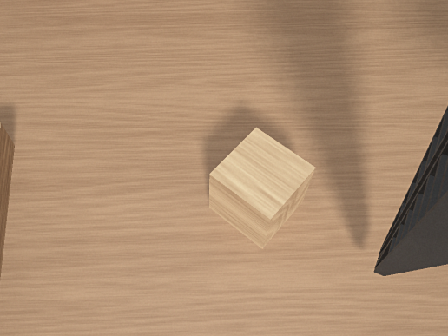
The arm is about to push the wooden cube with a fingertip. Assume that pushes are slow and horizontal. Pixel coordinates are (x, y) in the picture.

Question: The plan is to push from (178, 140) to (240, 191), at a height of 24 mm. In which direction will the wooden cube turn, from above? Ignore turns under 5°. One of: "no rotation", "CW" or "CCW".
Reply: CCW

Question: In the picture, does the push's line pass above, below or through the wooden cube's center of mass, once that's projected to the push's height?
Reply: Below it

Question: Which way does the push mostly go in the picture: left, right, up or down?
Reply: right
